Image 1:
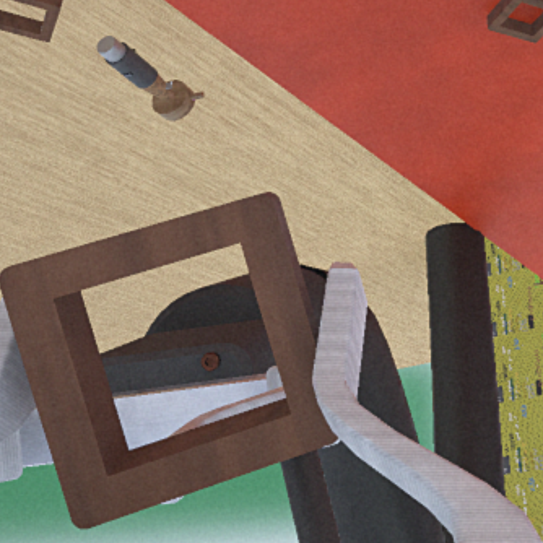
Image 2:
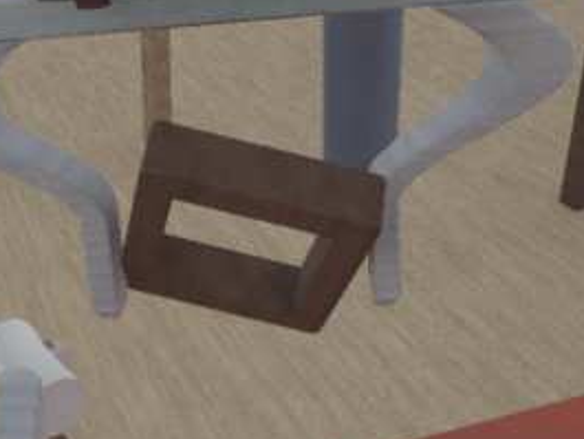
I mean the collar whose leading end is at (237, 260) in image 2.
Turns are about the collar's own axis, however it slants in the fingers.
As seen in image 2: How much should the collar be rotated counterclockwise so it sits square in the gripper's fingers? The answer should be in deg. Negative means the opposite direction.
+17

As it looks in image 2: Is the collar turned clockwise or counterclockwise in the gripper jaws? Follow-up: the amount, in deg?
Clockwise, 17°
